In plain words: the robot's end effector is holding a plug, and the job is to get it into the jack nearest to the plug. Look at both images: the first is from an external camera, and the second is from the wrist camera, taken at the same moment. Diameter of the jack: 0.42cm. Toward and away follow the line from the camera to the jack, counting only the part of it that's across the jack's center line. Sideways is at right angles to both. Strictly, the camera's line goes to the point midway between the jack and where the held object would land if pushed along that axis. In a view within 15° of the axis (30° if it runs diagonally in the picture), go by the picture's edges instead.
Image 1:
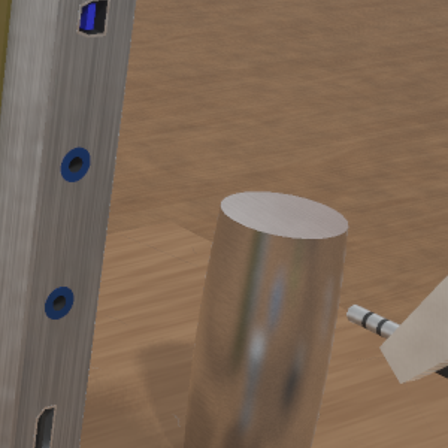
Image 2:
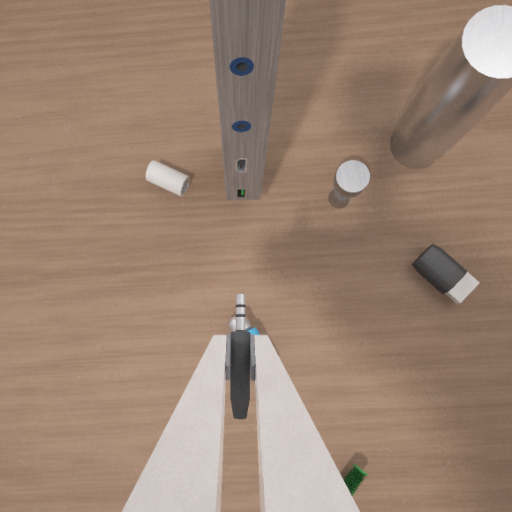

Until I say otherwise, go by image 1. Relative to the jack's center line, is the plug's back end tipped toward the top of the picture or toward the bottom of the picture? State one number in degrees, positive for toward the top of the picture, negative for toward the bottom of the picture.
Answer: 2
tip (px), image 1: (351, 312)
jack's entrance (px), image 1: (75, 164)
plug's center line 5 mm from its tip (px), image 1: (371, 321)
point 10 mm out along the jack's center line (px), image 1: (101, 178)
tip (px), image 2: (240, 293)
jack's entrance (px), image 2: (241, 66)
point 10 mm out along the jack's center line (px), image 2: (241, 92)
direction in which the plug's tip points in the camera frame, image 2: [0.01, -0.99, 0.12]
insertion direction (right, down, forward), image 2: [0.00, -1.00, 0.07]
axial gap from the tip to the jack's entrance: 86.4 mm
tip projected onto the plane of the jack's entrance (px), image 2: (240, 66)
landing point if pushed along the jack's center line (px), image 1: (74, 164)

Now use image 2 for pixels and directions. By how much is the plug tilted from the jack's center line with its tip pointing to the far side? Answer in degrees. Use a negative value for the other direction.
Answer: 3

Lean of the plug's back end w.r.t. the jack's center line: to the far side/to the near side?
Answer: near side
